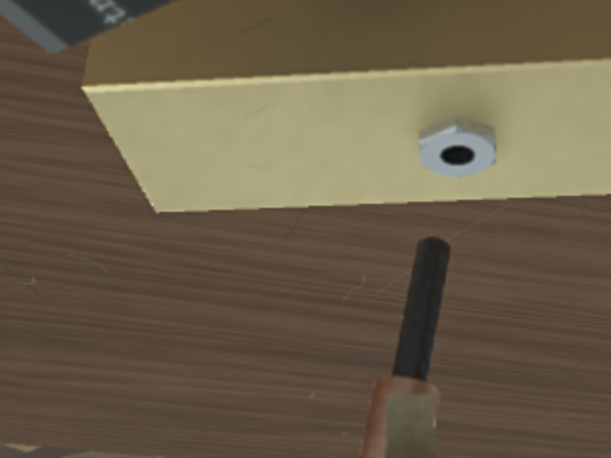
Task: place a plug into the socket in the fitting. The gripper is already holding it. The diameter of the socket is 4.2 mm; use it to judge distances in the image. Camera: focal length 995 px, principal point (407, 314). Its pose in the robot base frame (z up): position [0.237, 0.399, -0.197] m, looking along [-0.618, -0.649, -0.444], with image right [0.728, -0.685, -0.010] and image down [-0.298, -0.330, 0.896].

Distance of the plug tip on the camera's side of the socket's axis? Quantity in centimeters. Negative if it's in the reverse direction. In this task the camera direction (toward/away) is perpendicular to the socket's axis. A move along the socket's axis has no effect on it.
-0.27
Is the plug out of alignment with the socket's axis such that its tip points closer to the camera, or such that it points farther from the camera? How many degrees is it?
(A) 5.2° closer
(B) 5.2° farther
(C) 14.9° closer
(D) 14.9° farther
A
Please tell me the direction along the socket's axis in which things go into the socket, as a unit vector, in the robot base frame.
[0.00, 0.00, -1.00]
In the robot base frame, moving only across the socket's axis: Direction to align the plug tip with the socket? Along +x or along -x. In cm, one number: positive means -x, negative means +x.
-0.38
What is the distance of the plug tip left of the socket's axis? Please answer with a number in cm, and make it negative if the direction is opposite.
0.27
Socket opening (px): (457, 155)
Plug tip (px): (435, 241)
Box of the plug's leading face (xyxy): [423, 236, 446, 246]
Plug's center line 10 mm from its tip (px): (420, 320)
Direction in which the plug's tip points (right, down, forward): [0.18, -0.92, 0.35]
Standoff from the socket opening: 1.02 cm
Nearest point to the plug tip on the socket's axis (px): (458, 229)
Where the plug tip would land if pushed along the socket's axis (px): (434, 168)
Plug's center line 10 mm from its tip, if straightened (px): (435, 318)
